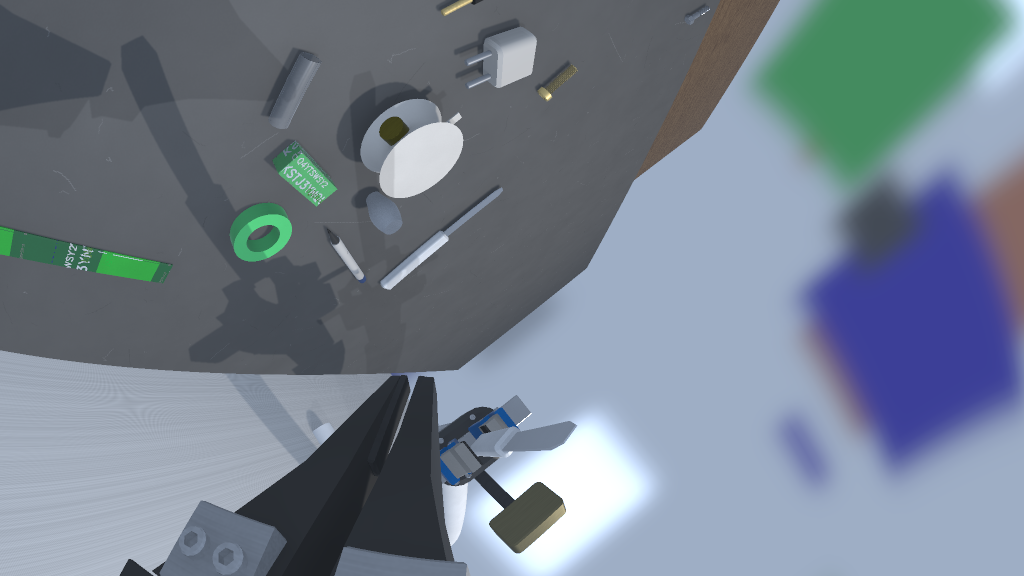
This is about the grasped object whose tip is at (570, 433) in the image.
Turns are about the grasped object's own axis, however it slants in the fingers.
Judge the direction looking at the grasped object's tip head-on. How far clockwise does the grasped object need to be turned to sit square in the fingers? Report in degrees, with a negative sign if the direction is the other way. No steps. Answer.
11
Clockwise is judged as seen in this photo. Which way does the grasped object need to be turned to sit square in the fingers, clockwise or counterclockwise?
clockwise
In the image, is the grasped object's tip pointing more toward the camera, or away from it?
toward
